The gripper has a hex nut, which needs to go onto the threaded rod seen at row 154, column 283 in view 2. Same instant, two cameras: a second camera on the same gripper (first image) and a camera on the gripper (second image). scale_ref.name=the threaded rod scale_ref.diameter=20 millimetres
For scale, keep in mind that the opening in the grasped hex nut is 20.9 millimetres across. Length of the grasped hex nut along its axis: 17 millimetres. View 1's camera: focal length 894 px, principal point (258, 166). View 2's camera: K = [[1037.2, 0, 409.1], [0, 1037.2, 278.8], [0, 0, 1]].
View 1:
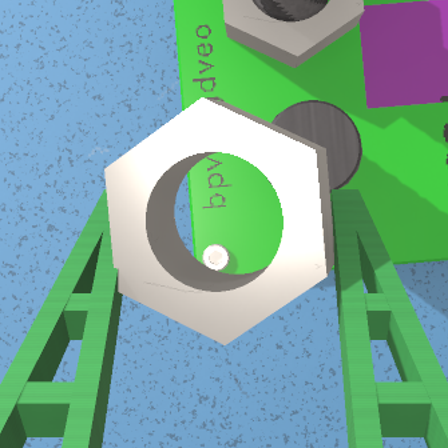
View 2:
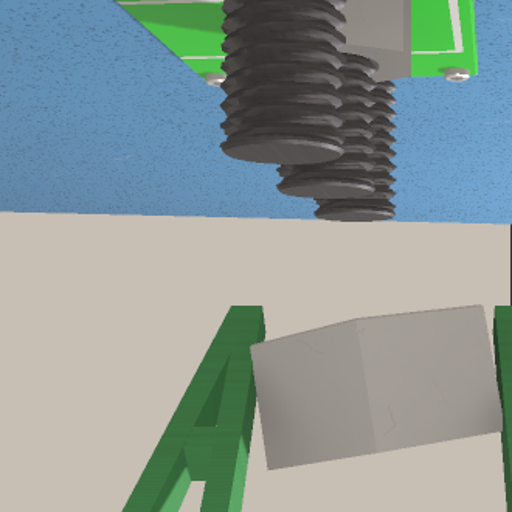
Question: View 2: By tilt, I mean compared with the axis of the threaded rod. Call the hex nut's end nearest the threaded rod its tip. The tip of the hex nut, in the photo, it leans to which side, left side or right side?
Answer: left
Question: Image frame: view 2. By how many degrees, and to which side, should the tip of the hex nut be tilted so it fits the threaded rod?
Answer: 9° to the right
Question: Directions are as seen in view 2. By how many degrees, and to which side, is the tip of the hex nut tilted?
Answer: 9° to the left
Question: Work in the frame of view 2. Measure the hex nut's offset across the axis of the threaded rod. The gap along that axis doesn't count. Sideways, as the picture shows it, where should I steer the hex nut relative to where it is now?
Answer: Further left
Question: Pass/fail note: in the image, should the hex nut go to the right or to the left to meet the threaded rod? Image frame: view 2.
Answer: To the left
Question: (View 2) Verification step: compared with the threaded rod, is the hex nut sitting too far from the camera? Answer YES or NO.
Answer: NO
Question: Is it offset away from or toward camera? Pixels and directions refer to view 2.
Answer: Toward
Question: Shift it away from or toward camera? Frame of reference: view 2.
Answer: Away
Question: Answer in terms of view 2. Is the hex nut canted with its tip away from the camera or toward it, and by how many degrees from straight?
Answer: Tip away from the camera, 6°
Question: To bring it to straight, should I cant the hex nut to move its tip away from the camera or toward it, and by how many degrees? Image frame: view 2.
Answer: Tip toward the camera, 6°
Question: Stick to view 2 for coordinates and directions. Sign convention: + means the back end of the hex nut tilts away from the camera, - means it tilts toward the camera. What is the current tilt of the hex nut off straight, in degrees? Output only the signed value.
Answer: -6
